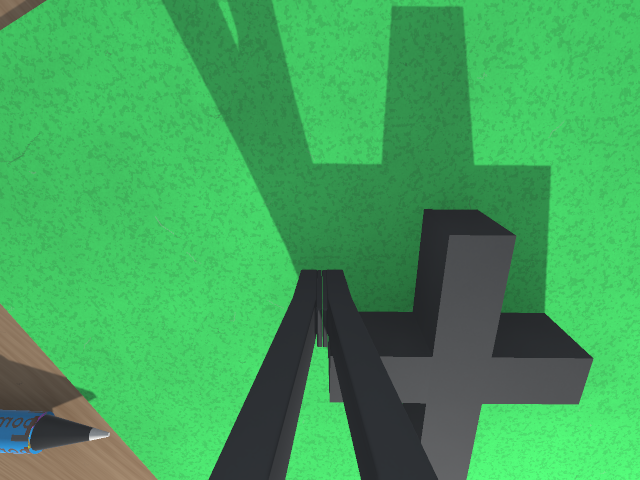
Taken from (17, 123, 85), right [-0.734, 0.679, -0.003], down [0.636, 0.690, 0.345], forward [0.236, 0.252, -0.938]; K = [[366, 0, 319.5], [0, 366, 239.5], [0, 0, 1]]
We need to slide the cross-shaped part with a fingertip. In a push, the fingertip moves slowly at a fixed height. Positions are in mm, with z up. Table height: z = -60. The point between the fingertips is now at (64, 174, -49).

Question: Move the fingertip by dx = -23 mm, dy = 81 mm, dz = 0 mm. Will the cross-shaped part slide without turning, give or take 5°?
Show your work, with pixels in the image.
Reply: The push goes from (322, 286) to (483, 374).
In the image, it goes mostly right.
The center of mass is at (444, 354). Projected to the push's height, it's at (441, 347).
The push's line passes through the center of mass.
Pushing right, through the center of mass, slides it with almost no turn.
Answer: Yes

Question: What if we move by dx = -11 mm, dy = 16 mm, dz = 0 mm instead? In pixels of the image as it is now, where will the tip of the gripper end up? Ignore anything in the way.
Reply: (367, 295)

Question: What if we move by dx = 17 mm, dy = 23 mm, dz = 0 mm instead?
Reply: (329, 345)
